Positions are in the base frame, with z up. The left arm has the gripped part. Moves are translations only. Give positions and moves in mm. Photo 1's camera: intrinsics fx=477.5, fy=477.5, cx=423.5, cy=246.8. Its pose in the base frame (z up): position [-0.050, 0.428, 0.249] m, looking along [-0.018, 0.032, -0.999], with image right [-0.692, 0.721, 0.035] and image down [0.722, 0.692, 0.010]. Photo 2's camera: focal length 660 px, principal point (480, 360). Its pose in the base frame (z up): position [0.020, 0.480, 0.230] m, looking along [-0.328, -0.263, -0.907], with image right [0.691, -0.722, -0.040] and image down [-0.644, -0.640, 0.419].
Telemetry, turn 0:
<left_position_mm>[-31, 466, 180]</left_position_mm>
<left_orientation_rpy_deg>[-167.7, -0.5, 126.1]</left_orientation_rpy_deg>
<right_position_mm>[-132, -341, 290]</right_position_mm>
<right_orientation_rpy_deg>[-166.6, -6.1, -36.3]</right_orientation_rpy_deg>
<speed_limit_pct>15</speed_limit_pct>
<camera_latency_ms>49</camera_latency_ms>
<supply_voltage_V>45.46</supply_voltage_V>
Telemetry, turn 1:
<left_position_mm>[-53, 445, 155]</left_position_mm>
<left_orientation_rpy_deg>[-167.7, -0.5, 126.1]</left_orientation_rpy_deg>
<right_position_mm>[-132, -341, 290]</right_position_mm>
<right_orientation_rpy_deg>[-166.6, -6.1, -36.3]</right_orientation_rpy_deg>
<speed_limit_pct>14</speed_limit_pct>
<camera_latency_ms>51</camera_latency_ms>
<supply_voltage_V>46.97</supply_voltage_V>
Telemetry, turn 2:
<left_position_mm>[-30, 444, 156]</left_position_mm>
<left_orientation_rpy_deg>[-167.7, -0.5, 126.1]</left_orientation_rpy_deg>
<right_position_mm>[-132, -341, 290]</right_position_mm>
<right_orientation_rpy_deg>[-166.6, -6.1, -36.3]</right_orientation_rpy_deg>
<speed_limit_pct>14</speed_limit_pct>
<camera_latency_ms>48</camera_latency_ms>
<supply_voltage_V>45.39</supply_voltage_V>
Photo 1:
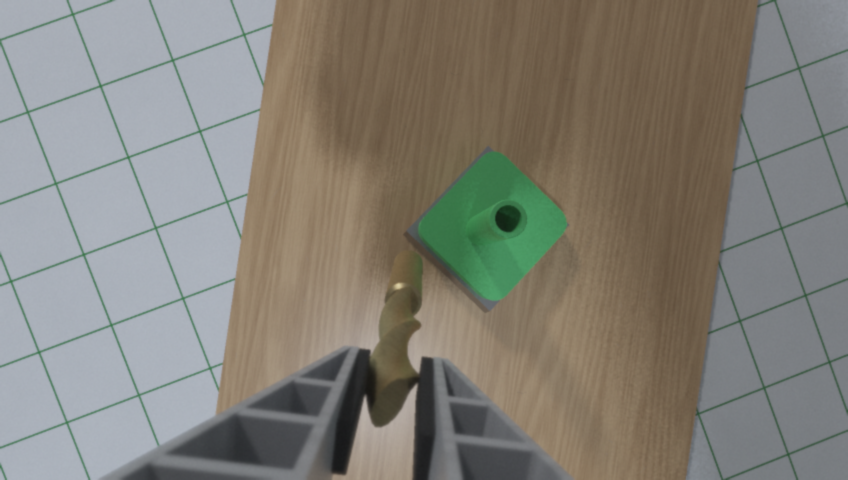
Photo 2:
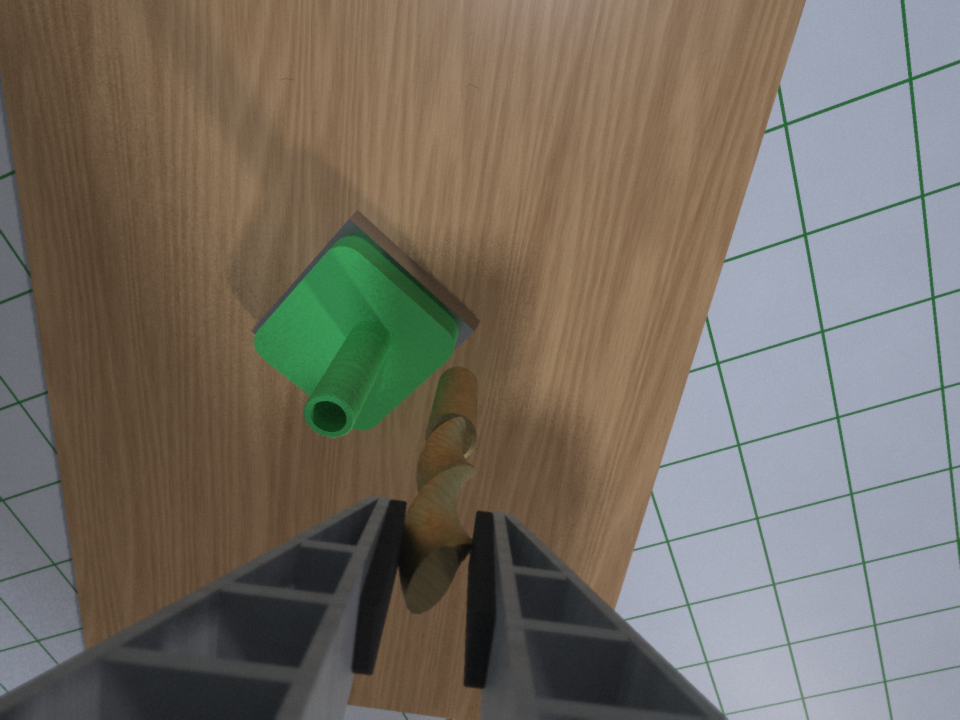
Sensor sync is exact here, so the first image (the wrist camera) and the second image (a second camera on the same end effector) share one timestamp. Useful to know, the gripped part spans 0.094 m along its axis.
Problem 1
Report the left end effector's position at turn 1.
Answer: [-53, 445, 155]
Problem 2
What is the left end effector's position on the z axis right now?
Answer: 156
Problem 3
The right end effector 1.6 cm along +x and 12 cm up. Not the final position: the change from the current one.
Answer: [16, 0, 120]
